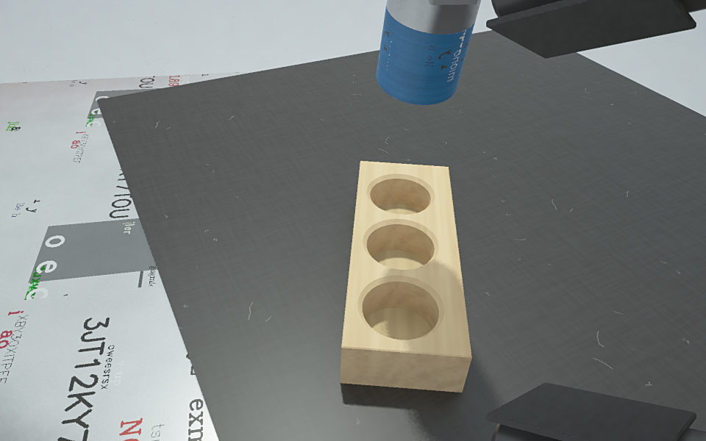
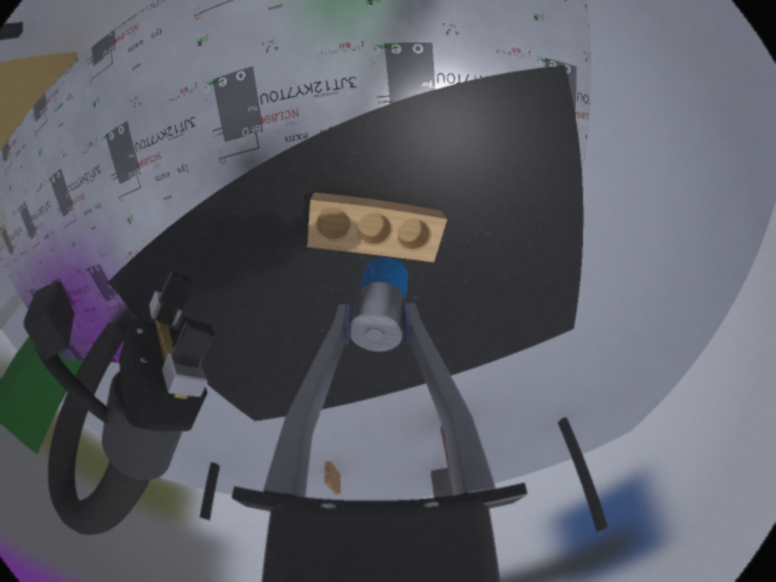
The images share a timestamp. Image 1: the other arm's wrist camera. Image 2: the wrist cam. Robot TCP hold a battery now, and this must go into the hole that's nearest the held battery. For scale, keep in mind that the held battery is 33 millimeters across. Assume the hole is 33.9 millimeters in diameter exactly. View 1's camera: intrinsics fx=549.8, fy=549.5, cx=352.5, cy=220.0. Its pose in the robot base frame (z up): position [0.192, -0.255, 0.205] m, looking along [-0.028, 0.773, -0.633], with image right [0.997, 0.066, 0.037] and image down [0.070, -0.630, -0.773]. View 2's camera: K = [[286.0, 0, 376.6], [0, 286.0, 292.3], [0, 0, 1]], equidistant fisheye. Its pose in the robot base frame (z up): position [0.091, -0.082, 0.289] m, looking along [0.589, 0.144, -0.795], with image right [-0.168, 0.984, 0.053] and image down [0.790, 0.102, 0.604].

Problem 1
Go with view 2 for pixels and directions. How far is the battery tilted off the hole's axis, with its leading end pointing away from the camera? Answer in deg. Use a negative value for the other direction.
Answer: -1
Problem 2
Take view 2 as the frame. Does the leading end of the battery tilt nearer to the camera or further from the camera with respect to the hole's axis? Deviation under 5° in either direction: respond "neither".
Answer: neither
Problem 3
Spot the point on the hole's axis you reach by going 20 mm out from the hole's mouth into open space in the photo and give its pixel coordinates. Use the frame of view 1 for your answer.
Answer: x=404, y=211
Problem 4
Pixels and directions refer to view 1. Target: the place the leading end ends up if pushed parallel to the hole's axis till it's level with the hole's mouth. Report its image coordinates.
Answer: x=398, y=235
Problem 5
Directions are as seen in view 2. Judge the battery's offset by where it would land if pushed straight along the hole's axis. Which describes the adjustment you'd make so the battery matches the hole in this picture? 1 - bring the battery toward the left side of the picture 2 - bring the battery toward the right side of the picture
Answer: 1
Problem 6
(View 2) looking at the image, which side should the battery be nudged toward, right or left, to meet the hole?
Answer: left
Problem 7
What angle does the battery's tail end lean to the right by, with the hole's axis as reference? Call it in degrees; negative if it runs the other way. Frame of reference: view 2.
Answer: -11
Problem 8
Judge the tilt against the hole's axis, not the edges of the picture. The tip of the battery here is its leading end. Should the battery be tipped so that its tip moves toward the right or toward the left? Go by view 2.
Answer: Its tip should move toward the left.
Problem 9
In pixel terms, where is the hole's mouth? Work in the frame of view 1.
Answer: x=400, y=242
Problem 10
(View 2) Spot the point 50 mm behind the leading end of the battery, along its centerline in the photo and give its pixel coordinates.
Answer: x=377, y=321
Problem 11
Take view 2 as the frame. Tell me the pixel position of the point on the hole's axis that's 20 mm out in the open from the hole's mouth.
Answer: x=374, y=238
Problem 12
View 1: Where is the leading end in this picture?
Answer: x=416, y=80
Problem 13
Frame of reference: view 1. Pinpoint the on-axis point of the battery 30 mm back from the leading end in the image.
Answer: x=430, y=11
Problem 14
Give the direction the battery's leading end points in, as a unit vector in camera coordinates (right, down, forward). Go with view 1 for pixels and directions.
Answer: [-0.09, 0.64, 0.76]
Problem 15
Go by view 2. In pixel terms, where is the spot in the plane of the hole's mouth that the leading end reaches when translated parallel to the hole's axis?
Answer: x=379, y=229
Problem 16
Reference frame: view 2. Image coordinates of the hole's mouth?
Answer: x=374, y=230
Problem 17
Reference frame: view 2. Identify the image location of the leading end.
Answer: x=386, y=275
